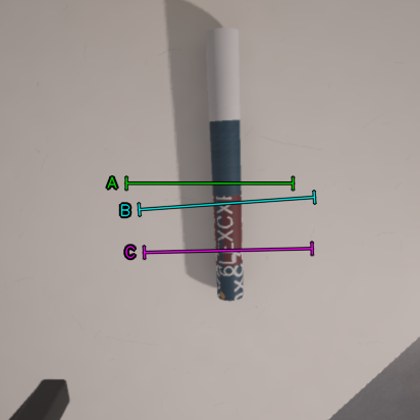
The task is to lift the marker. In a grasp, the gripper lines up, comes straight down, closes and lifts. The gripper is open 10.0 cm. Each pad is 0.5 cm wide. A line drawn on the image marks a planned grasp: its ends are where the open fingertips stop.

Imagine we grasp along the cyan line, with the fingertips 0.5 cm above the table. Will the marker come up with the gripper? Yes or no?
Yes
